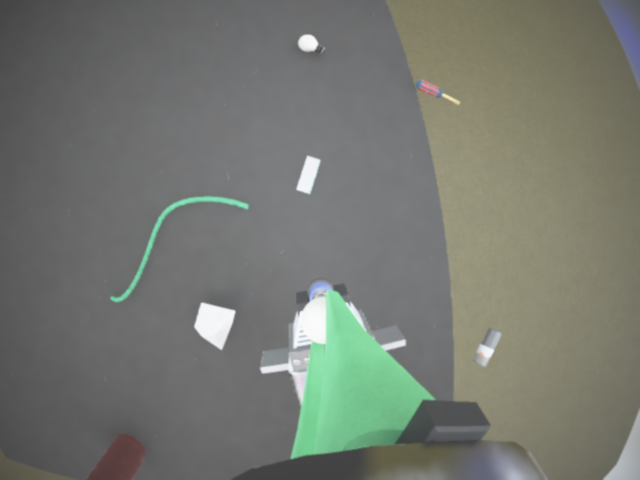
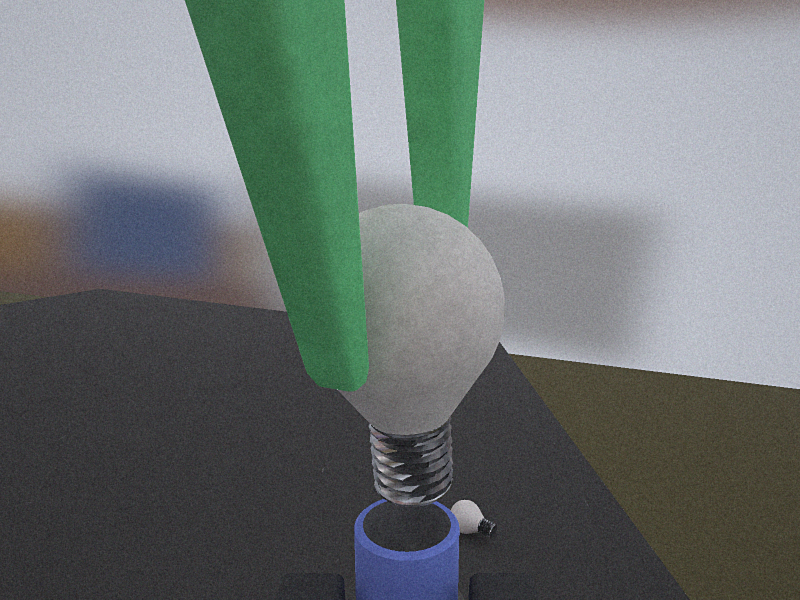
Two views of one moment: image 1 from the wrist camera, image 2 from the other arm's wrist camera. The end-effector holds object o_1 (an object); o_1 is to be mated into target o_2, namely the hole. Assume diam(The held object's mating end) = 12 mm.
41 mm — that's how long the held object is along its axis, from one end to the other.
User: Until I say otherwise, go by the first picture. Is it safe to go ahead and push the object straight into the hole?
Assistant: Not yet. Tilt the object's tail end 3.8° right and 7.8° towards the camera, pivoting on its leading end. Shift the object 1 mm left. Then push it straight in.
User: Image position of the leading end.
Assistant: x=324, y=300
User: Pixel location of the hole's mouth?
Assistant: x=322, y=298
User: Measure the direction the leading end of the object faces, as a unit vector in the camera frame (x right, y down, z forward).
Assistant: [0.00, -0.21, 0.98]
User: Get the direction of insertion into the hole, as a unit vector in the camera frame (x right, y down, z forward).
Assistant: [-0.04, -0.07, 1.00]
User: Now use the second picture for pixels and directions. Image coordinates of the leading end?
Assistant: x=413, y=482
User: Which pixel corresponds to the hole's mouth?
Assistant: x=406, y=522
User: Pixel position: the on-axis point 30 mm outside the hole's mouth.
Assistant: x=406, y=330
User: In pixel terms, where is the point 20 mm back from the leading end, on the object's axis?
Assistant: x=405, y=360
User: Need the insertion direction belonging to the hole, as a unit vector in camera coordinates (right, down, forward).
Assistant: [0.00, 0.98, 0.18]
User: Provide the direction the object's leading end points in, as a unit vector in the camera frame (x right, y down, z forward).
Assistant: [0.06, 0.95, 0.31]
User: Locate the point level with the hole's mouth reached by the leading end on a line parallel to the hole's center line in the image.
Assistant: x=413, y=521
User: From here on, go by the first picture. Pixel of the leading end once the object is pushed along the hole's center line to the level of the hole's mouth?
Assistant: x=323, y=297
